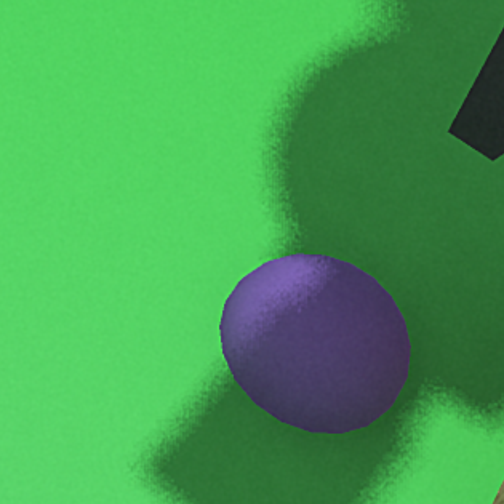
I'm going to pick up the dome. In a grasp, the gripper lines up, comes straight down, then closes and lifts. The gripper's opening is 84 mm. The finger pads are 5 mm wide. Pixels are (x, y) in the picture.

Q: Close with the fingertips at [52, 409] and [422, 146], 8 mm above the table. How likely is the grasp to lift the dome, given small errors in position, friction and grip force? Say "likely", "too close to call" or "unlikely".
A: unlikely
